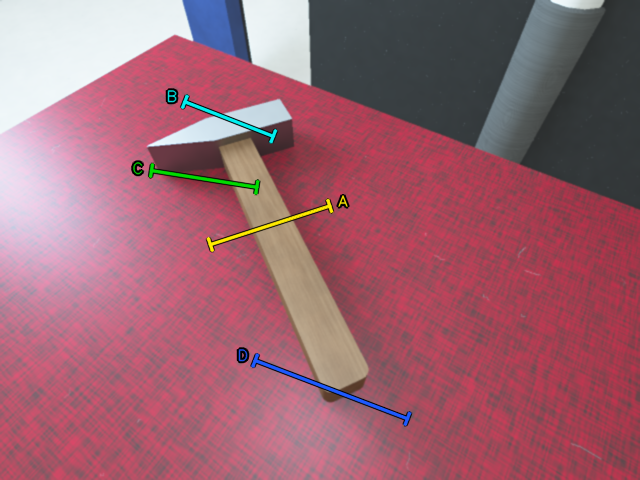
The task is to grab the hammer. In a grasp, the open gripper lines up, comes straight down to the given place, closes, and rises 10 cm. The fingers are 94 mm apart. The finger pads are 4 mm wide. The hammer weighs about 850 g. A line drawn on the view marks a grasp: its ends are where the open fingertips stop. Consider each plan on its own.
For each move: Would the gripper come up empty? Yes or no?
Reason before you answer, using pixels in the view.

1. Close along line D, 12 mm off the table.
Open fingertips: (255, 360) and (407, 418)
Way in: clear.
The fingers overlap it by 12 mm from their tips.
They meet a corner or a slope.
That's too steep for friction to hold.
Answer: Yes

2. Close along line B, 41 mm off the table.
Open fingertips: (184, 101) and (273, 136)
Way in: clear.
Between the pads: nothing. They close 10 mm short of it.
Answer: Yes
